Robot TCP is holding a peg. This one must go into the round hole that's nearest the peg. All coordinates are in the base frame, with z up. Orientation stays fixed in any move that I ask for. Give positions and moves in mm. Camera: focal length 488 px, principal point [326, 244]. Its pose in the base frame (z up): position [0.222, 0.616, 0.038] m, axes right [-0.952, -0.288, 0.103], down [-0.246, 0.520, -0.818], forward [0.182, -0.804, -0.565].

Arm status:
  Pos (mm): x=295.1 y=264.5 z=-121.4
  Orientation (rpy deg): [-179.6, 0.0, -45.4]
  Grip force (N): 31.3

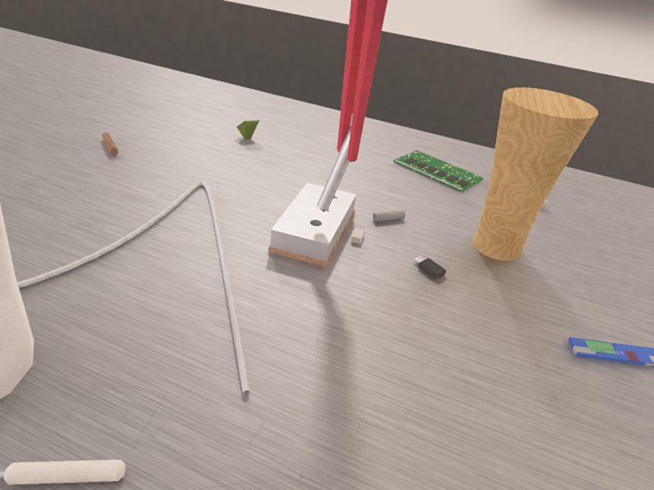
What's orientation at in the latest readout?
[-179.6, 0.0, -45.4]
